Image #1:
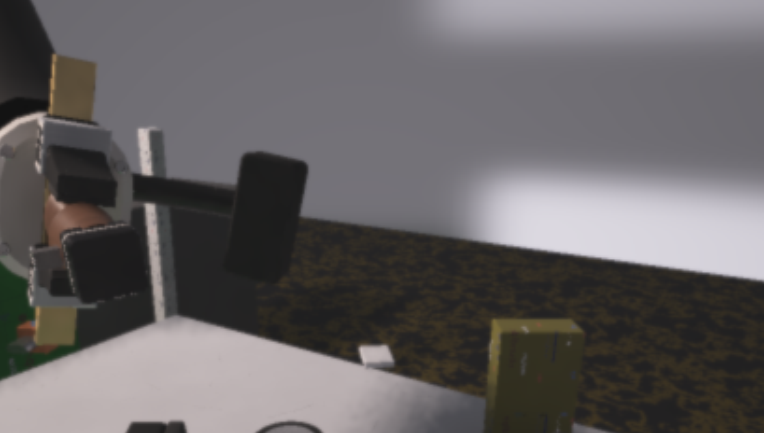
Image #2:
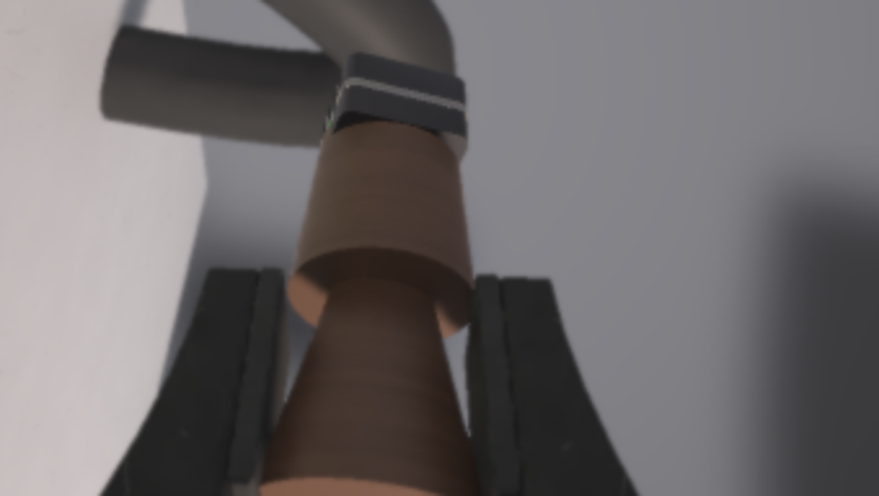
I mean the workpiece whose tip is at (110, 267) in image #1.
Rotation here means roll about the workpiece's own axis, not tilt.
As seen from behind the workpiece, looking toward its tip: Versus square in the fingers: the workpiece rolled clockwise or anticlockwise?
Clockwise
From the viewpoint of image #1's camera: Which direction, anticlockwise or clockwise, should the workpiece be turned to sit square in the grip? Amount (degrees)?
15° clockwise
